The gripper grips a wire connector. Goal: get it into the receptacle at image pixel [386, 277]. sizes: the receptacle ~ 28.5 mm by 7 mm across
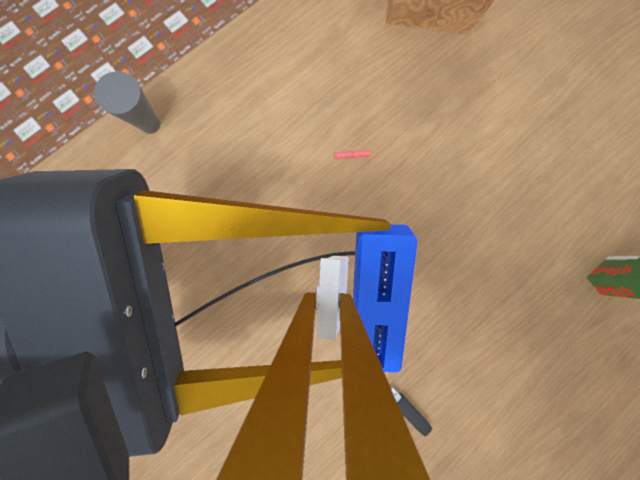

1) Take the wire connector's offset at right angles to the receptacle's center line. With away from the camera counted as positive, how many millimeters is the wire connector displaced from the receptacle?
-8.2 mm
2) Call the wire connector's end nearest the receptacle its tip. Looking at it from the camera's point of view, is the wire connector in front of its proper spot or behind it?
front
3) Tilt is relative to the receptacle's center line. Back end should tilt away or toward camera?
away
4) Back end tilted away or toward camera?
toward
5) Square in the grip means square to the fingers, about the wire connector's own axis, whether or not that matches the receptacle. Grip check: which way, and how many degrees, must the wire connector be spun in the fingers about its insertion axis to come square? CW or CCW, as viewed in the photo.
CCW 2°
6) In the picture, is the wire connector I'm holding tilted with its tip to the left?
No
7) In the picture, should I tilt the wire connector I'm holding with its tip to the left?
Yes
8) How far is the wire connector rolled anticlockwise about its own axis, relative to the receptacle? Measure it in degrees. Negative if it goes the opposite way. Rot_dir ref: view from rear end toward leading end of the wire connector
0
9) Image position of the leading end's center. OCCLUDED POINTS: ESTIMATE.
x=339, y=287
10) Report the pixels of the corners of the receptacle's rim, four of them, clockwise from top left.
x=381, y=251, x=395, y=251, x=390, y=302, x=377, y=301
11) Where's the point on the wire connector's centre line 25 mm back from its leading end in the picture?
x=329, y=297
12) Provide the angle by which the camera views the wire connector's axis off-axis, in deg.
13°
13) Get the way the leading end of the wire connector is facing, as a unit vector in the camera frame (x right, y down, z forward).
[0.22, -0.01, 0.98]
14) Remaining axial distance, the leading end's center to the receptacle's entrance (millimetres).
16.3 mm
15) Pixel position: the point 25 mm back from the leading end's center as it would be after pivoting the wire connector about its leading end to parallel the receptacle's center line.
x=341, y=319
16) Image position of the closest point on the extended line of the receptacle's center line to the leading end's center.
x=391, y=294
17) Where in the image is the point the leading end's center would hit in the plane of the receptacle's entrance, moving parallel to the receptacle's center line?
x=338, y=270
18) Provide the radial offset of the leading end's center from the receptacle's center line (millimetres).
24.0 mm
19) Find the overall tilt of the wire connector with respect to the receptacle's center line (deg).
22°
